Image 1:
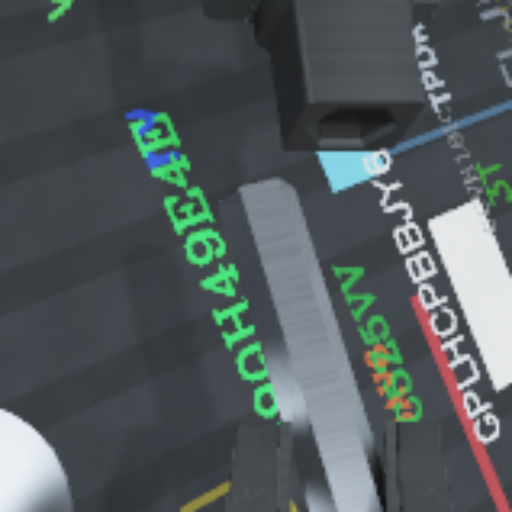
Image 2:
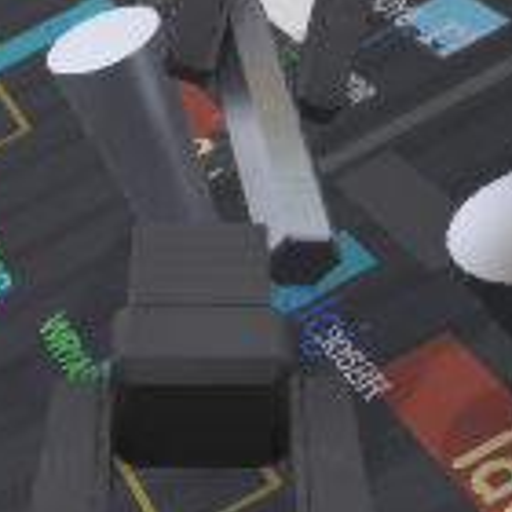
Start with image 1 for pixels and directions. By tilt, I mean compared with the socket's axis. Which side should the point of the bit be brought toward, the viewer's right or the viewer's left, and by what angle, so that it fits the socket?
The viewer's right, 9°

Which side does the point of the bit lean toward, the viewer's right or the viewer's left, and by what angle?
The viewer's left, 9°

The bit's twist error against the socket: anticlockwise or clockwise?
The twist error is anticlockwise.

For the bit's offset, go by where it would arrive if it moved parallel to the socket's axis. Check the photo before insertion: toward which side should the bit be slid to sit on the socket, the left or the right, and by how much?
The right, 13 mm

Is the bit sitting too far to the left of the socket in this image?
Yes

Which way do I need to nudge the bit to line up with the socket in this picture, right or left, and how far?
Right, 13 mm
